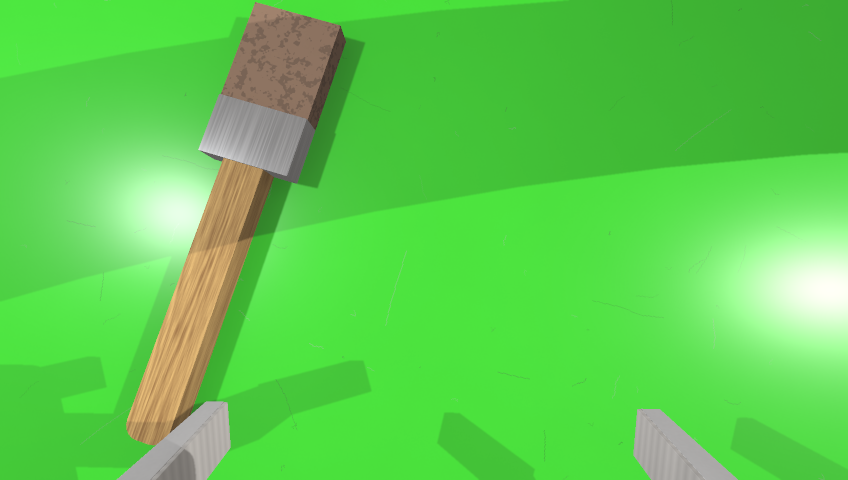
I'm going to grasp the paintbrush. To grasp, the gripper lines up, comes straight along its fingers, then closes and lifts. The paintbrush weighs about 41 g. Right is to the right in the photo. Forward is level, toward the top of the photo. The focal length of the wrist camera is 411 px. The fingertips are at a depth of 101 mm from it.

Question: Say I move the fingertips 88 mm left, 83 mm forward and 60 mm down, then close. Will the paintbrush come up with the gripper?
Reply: No

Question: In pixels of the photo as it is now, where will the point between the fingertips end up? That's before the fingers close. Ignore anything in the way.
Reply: (220, 170)

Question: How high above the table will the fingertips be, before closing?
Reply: 13 mm
